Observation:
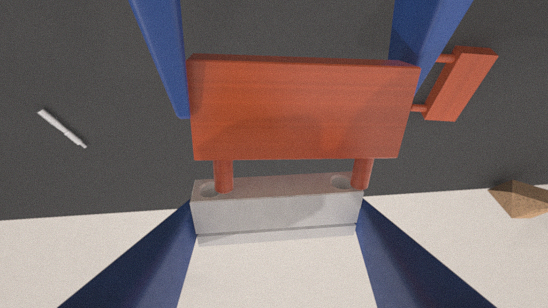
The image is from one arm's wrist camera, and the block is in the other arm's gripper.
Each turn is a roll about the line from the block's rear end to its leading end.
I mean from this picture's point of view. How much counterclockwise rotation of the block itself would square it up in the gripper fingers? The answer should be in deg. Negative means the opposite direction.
9.3
